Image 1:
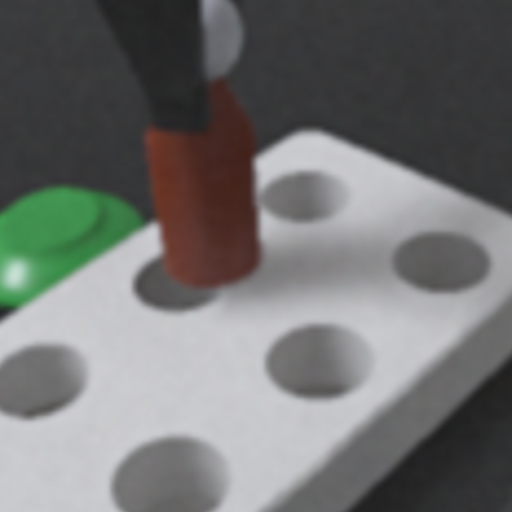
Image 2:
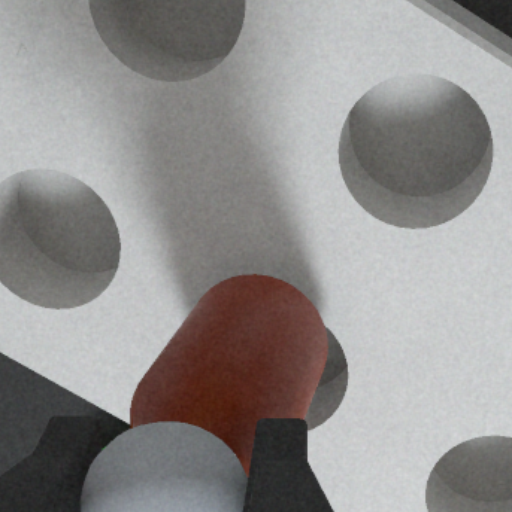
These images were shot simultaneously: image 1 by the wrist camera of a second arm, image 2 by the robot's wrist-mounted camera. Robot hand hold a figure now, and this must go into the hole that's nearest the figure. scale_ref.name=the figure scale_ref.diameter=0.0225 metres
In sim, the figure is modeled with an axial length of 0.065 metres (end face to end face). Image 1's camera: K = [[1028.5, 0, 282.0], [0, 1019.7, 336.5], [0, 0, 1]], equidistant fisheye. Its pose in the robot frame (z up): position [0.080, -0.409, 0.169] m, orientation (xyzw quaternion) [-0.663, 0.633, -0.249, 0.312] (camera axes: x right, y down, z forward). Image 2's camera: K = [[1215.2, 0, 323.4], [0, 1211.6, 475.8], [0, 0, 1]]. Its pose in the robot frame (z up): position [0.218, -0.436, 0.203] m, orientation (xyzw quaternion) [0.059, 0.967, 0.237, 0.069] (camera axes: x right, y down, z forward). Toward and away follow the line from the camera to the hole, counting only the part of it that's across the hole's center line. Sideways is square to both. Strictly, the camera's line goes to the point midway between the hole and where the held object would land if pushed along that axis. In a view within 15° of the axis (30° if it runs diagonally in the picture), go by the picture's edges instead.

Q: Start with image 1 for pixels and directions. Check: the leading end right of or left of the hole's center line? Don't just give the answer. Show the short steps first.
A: Leading end at (212, 259), hole at (181, 279)
Gap along the axis ≈ 4.7 mm
Pushed straight in, it lands at (214, 275)
Its miss has a component of 33.3 px right
Scale that way ≈ 4.39 px/mm
Offset = 33.3 / 4.39 = 7.6 mm
Answer: Right
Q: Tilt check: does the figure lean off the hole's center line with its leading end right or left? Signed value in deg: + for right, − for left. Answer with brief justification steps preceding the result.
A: Leading end at (212, 259)
20 mm back along its center line: (205, 185)
If it were straight, that would be at (202, 187)
The difference has a component of 2.8 px right
At about 4.69 px/mm, that's 2.8 / 4.69 = 0.6 mm
Its tail end leans asin(0.6 / 20) = 2° that way, so its leading end points left
Answer: -2
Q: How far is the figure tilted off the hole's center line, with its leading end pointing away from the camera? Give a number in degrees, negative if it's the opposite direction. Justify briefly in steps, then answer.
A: If it were straight, the figure would be seen about 52° from end-on
It's seen about 54° from end-on
Its tail end leans 54 - 52 = 2° farther from the camera, so its leading end points closer to the camera
Answer: -2
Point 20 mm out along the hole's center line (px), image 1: (170, 209)
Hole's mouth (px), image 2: (278, 372)
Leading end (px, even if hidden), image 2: (258, 341)
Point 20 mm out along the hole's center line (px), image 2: (260, 424)
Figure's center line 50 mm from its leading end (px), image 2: (178, 485)
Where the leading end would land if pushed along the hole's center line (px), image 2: (262, 331)
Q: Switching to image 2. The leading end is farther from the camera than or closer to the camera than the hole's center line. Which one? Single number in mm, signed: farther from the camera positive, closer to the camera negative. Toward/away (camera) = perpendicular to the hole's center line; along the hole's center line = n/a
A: -5.8
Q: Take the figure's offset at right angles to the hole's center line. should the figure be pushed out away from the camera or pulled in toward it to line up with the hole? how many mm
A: pushed out away from the camera, 5.8 mm
